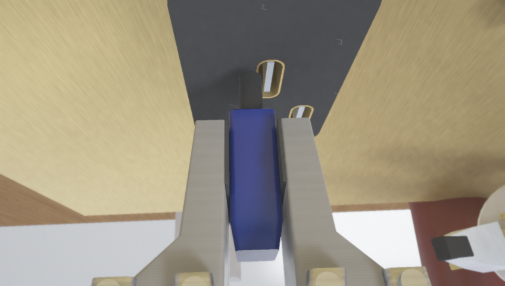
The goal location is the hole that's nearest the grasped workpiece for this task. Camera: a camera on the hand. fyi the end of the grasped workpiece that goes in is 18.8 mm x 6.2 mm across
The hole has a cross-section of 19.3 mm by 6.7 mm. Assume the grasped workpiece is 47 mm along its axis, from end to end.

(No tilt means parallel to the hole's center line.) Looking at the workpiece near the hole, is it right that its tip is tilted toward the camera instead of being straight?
No
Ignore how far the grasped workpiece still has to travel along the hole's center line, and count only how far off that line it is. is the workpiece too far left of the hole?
yes
